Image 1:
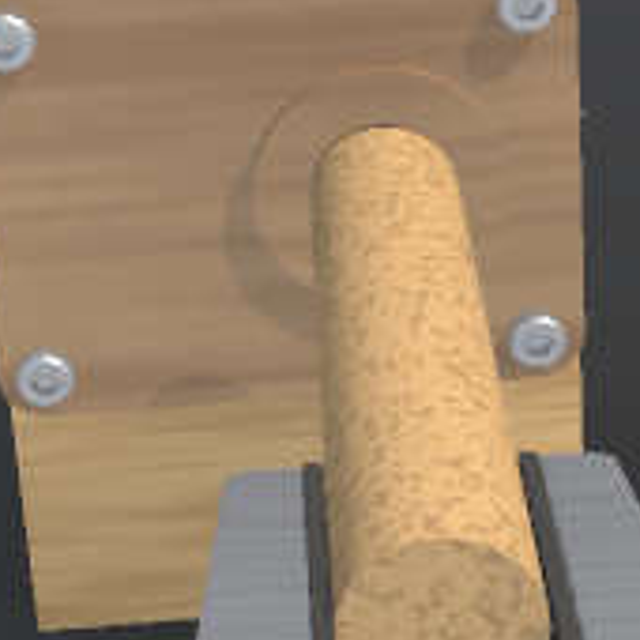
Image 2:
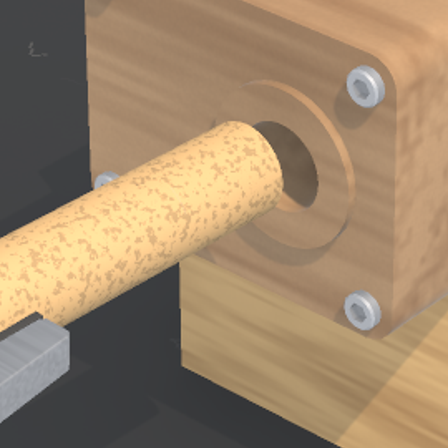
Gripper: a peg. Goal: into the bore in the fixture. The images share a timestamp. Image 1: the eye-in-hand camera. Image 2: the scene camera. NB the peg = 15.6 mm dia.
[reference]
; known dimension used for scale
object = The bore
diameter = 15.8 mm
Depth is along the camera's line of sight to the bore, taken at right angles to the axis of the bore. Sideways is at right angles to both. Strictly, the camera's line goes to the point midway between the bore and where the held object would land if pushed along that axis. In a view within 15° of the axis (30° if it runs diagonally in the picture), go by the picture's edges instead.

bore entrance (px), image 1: [382, 190]
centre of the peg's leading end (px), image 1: [384, 195]
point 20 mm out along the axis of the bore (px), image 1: [396, 282]
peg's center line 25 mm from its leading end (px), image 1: [399, 312]
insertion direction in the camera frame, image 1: [-0.05, -0.32, 0.95]
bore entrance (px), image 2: [280, 166]
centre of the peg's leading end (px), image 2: [245, 167]
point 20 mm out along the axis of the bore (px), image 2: [194, 218]
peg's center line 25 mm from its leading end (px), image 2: [132, 228]
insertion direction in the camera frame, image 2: [0.62, -0.35, 0.70]
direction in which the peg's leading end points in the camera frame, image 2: [0.63, -0.32, 0.71]
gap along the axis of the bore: 8.0 mm
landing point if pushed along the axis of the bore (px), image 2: [279, 147]
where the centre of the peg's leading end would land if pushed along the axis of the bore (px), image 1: [379, 161]

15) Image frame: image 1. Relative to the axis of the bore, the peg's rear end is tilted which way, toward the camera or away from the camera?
toward

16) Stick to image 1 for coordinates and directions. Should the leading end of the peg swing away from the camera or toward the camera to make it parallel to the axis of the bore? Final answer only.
toward

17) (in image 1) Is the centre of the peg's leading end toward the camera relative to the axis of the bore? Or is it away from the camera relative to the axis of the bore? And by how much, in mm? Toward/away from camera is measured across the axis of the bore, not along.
3.5 mm toward

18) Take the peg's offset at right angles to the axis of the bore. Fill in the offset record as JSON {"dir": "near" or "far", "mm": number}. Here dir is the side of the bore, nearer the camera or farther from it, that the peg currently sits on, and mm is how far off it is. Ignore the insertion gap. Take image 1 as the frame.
{"dir": "near", "mm": 3.5}

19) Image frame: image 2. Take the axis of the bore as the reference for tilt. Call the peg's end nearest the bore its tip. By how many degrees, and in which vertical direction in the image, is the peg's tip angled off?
2° down

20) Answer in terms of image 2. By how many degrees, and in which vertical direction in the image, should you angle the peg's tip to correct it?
2° up

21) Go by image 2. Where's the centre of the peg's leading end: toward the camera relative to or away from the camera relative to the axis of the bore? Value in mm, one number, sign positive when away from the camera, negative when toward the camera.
-2.2
